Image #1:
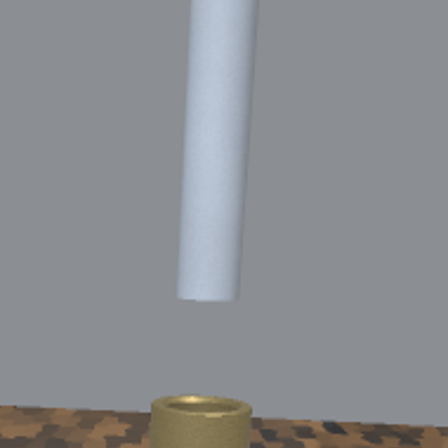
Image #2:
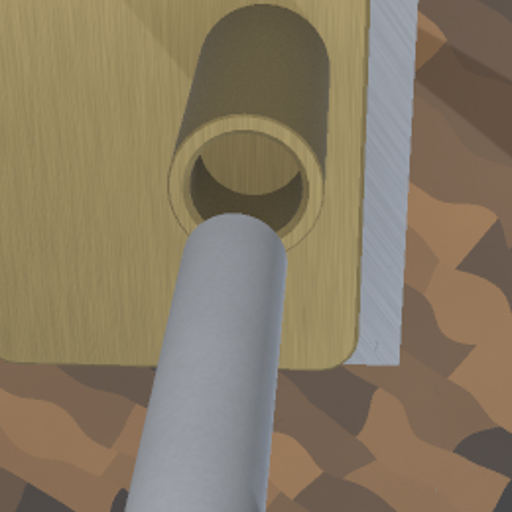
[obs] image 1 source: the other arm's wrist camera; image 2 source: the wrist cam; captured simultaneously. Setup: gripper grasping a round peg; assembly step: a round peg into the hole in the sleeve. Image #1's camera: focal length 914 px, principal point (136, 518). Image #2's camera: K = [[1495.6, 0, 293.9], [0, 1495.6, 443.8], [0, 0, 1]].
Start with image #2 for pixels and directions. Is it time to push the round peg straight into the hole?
Yes. It's lined up and straight, so slide it straight in.
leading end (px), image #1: (207, 298)
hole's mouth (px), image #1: (201, 404)
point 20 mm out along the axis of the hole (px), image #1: (205, 326)
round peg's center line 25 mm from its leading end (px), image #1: (213, 193)
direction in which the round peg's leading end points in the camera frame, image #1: [-0.04, 0.95, 0.30]
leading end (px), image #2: (234, 261)
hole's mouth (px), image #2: (245, 190)
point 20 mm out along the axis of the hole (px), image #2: (237, 242)
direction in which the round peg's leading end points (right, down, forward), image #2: [0.04, -0.54, 0.84]
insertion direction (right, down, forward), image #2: [0.03, -0.55, 0.84]
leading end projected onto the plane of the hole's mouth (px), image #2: (245, 190)
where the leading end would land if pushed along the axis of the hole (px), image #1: (201, 404)
